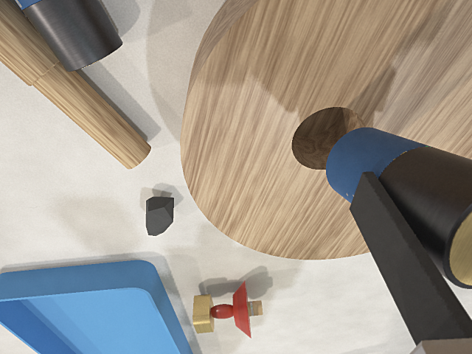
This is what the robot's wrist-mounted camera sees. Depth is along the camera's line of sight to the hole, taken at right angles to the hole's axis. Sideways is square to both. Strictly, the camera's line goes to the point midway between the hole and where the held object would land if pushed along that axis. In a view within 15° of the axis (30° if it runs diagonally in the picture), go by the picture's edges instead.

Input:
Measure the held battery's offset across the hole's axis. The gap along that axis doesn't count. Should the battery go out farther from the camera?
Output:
No
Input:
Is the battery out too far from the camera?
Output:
Yes
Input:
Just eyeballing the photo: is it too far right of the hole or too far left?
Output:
It's too far right.
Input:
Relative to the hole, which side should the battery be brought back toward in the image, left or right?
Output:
Left
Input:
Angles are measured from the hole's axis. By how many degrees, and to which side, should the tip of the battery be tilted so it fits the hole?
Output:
17° to the right
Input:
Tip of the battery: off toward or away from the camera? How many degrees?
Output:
Away, 10°
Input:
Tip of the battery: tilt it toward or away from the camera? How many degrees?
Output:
Toward, 10°
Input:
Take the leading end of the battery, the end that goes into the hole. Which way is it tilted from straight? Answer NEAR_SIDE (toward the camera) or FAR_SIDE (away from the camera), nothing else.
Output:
FAR_SIDE
